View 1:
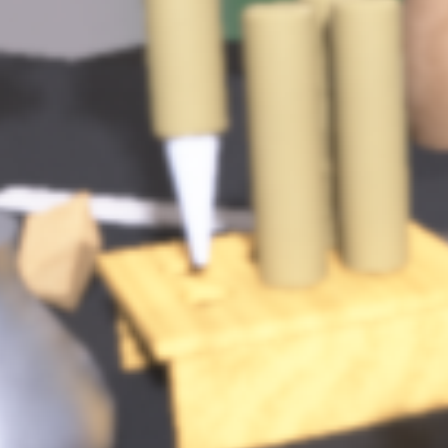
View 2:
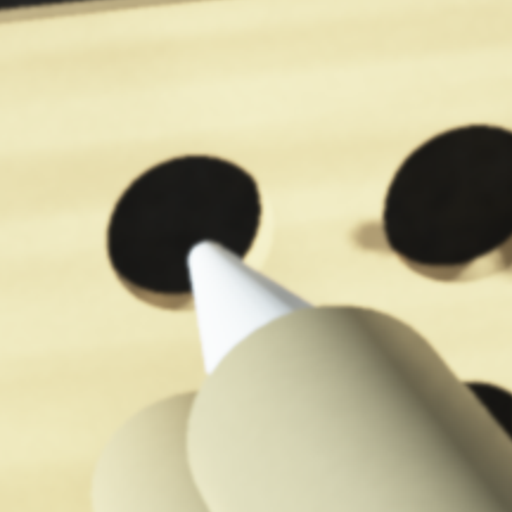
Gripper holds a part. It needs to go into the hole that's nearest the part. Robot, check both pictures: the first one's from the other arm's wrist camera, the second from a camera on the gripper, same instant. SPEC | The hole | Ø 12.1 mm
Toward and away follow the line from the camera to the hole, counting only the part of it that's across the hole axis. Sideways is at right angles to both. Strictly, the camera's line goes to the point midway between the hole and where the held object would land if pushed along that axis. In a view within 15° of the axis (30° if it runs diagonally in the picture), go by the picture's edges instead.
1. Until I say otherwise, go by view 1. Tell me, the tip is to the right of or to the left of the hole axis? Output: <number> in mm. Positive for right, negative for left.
-1

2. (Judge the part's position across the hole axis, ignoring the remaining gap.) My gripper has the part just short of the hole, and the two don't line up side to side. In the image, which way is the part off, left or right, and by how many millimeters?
Left, 1 mm

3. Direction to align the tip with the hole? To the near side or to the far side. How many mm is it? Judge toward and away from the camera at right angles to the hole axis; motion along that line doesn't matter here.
Far side, 1 mm

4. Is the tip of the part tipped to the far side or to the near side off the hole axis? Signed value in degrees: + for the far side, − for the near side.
-1

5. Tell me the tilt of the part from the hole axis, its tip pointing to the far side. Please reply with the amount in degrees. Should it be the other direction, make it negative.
-1

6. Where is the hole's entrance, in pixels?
(207, 294)

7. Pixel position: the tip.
(201, 261)

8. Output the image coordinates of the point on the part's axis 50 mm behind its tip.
(183, 29)

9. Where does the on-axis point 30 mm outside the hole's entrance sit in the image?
(197, 161)

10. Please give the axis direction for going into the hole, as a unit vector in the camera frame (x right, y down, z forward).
[0.06, 0.99, 0.14]

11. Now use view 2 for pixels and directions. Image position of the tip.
(207, 258)

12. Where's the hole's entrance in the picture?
(189, 234)

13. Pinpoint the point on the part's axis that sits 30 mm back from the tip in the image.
(323, 433)

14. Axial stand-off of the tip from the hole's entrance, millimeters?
8 mm

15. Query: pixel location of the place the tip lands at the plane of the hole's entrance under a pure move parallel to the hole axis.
(185, 221)

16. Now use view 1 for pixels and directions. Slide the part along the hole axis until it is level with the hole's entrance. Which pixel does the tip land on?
(203, 296)
